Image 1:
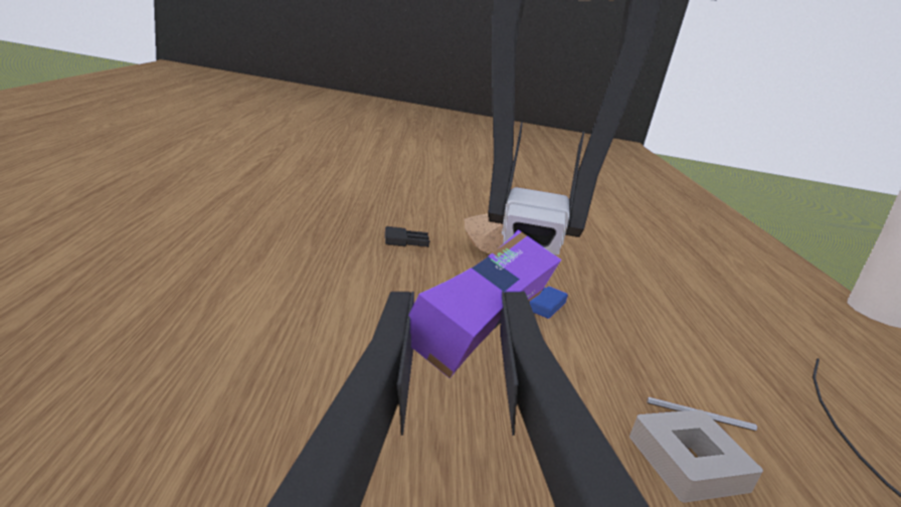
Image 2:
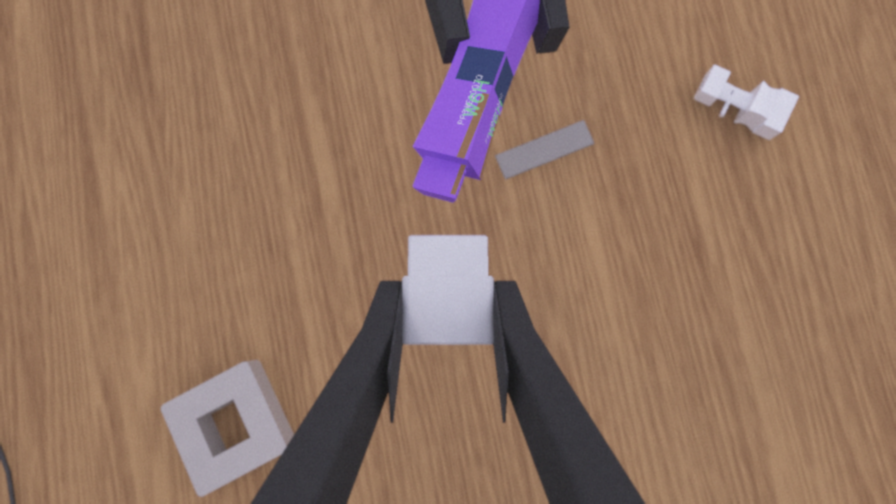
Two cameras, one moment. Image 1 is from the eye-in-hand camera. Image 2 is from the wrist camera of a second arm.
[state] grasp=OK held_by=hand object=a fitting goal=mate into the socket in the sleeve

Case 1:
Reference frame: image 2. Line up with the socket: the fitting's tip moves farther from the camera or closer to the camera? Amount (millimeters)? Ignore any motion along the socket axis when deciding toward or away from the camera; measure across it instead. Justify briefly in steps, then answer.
Image 2: tip at (435, 195), socket at (448, 239)
Image 1: tip at (540, 253), socket at (533, 234)
Let g be the gap along the axis, d the offset away from image 2's camera, and s the offset to the right in image 2
s ≈ -3.6 mm
In image 2 it looks 13.2 mm out along the axis: 0.98 g - 0.19 d = 13.2
In image 1 it looks 6.4 mm out along the axis: 0.37 g + 0.93 d - 0.02 s = 6.4
Solving: g = 13.7 mm, d = 1.3 mm
Answer: 1.3 mm closer
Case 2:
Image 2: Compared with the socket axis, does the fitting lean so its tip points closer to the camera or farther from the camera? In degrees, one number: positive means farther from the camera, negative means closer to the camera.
1
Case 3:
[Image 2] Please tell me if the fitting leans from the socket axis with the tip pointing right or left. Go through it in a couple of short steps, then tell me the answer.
Tip at (435, 195)
50 mm back along its center line: (491, 48)
If it were straight, that would be at (436, 41)
The difference has a component of 54.8 px right
At about 3.2 px/mm, that's 54.8 / 3.2 = 17.1 mm
Its tail end leans asin(17.1 / 50) = 20° that way, so its tip points left
Answer: Left
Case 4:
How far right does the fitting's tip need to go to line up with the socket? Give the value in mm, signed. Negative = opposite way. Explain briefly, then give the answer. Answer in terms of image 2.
Tip at (435, 195), socket at (448, 239)
Gap along the axis ≈ 13.7 mm
Pushed straight in, it lands at (435, 240)
Its miss has a component of 12.2 px left
Scale that way ≈ 3.41 px/mm
Offset = 12.2 / 3.41 = 3.6 mm
Answer: 3.6
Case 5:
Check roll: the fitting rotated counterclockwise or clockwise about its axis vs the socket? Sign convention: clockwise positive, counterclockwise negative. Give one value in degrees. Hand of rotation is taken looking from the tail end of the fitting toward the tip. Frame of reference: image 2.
18
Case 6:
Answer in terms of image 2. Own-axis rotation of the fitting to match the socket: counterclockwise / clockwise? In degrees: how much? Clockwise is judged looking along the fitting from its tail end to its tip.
18° counterclockwise
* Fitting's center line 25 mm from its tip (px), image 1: (511, 276)
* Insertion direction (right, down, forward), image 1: [0.19, -0.40, 0.90]
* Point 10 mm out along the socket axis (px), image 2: (448, 206)
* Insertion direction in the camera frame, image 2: [0.00, 0.99, -0.17]
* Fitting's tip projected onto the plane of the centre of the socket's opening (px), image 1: (542, 239)
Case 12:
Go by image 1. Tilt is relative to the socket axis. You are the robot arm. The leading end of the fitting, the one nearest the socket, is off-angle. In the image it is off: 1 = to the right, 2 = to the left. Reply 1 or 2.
1
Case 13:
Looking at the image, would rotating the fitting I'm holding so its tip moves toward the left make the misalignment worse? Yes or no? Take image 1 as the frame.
No
